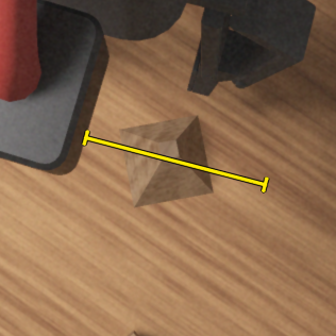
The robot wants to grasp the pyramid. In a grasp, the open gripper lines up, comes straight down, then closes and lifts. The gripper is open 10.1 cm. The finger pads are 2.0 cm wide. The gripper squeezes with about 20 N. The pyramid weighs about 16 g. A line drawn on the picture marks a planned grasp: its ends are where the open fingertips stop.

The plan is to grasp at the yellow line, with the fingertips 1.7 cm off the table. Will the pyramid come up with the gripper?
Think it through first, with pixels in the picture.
Open fingertips: (85, 137) and (265, 184)
Way in: clear.
The fingers overlap it by 1.4 cm from their tips.
They meet a corner or a slope.
That's too steep for friction to hold.
Answer: No.
